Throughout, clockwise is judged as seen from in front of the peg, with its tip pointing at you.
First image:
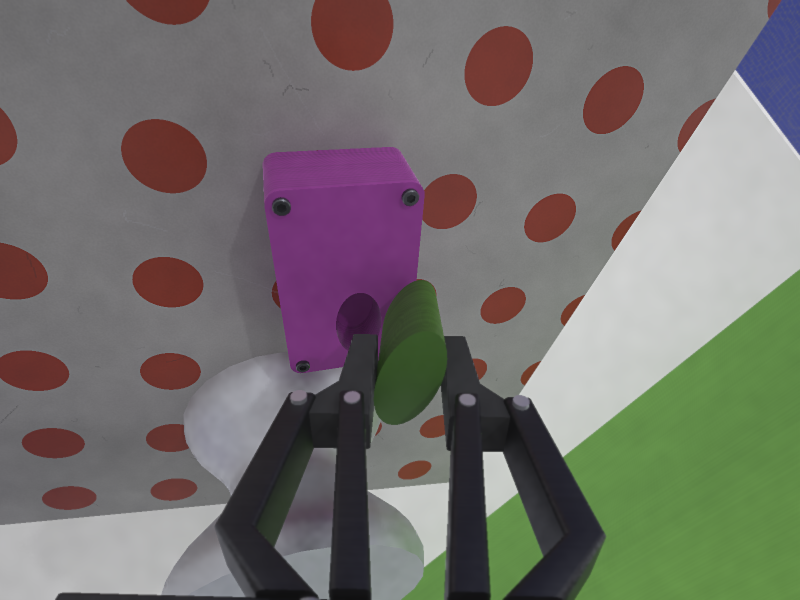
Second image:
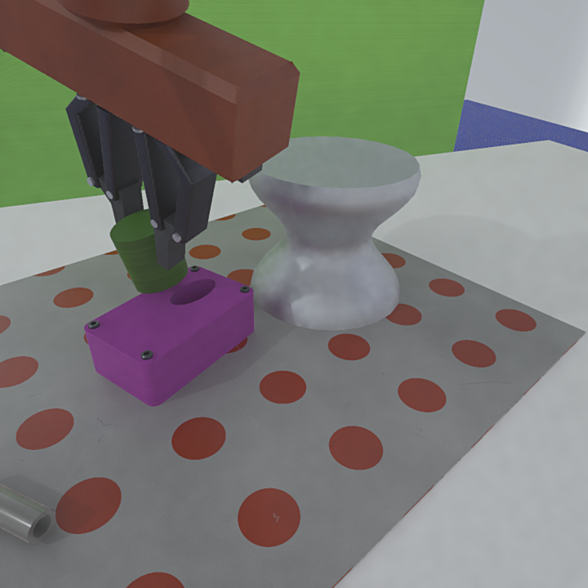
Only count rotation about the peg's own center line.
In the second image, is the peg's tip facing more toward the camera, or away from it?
Away

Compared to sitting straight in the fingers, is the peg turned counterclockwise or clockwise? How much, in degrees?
Counterclockwise, 23.6°

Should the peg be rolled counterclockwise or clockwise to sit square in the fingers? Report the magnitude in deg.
Clockwise, 23.6°
